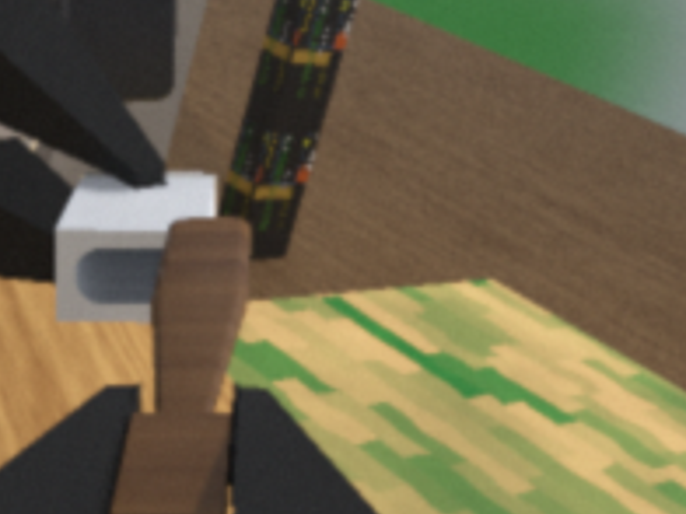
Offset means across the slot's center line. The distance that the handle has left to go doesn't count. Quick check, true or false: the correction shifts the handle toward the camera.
False
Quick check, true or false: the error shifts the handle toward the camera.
True
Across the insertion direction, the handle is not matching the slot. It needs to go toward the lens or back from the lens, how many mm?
Back from the lens, 15 mm.
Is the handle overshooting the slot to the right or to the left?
right
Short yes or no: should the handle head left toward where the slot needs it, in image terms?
Yes
